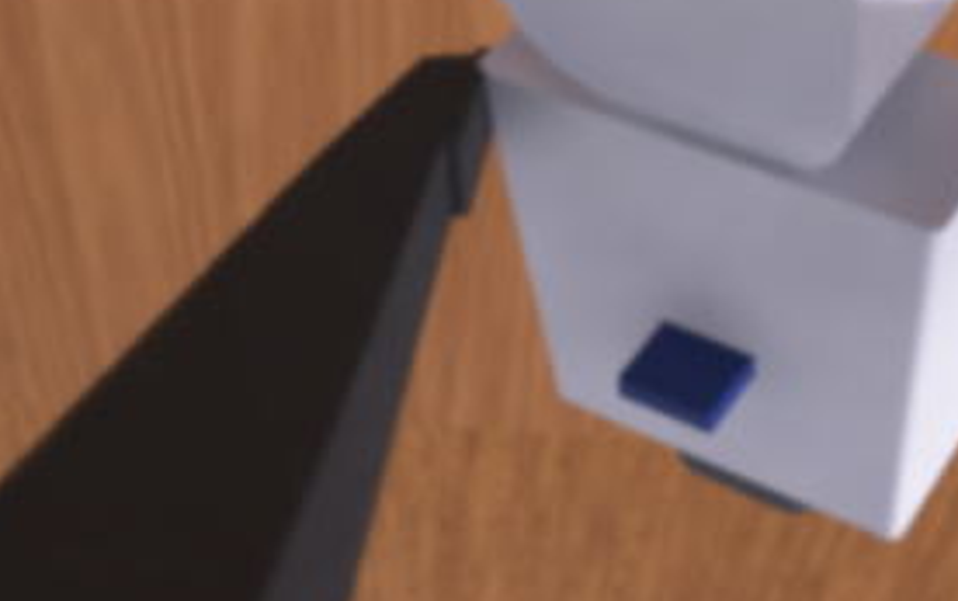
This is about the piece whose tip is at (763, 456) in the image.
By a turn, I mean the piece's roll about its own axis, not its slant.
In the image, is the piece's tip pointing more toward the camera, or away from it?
away

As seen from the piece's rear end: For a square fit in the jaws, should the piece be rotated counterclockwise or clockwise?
counterclockwise

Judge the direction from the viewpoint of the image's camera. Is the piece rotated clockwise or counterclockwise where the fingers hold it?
clockwise

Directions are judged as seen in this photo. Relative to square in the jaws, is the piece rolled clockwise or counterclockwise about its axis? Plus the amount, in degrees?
30.1° clockwise
